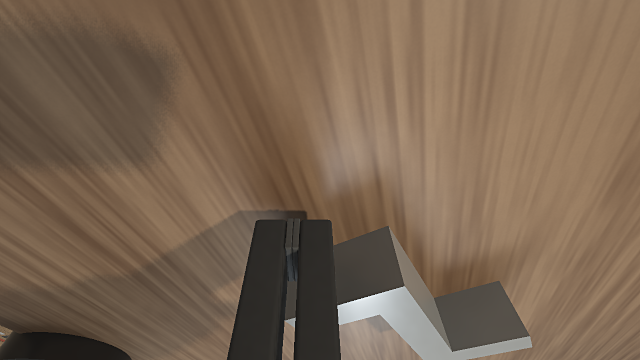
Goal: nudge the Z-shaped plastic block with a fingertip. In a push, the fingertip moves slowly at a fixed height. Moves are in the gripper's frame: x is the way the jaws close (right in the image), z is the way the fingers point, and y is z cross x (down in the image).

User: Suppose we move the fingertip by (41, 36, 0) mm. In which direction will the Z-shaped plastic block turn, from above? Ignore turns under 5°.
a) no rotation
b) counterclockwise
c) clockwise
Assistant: a

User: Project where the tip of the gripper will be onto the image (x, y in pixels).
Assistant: (376, 280)

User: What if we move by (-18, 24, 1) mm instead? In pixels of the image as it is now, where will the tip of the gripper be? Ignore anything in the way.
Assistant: (259, 266)

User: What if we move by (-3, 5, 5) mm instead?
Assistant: (289, 233)

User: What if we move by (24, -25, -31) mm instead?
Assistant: (369, 265)
